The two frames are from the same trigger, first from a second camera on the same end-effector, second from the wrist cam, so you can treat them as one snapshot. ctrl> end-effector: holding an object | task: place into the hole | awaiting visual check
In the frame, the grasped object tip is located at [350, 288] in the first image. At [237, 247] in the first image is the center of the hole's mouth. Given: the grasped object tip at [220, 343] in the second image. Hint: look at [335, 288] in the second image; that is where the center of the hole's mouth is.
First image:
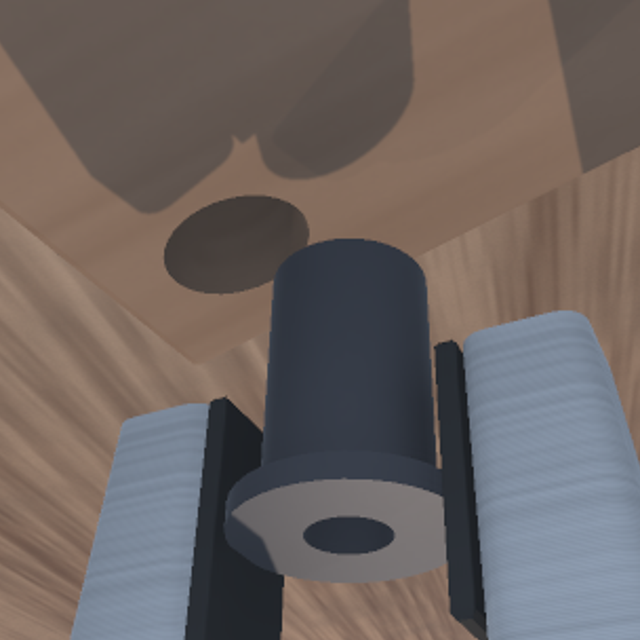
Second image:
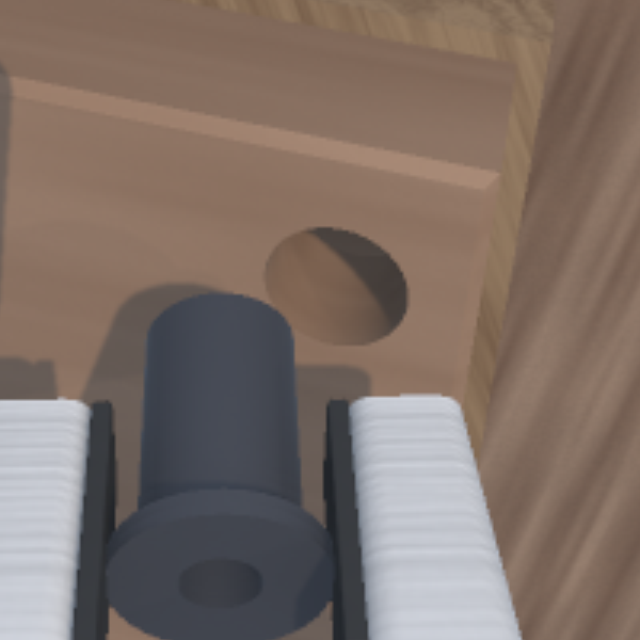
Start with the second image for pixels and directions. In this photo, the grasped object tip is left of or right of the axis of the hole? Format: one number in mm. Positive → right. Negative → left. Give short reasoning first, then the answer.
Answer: Tip at [220, 343], hole at [335, 288]
Gap along the axis ≈ 9.7 mm
Pushed straight in, it lands at [246, 270]
Its miss has a component of 90.0 px left
Scale that way ≈ 10.97 px/mm
Offset = 90.0 / 10.97 = 8.2 mm
Final answer: -8.2

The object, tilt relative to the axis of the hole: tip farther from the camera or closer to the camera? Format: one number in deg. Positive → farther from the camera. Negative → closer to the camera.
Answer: -5

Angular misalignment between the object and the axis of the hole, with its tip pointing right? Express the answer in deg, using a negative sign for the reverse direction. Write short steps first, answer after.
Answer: Tip at [220, 343]
20 mm back along its center line: [220, 561]
If it were straight, that would be at [151, 528]
The difference has a component of 75.3 px right
At about 13.43 px/mm, that's 75.3 / 13.43 = 5.6 mm
Its tail end leans asin(5.6 / 20) = 16° that way, so its tip points left
Final answer: -16
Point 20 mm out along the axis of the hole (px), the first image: [294, 437]
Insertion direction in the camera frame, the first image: [-0.29, -0.77, 0.57]
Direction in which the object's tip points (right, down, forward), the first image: [0.00, -0.79, 0.62]
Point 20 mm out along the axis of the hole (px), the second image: [288, 453]
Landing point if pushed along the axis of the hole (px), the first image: [318, 204]
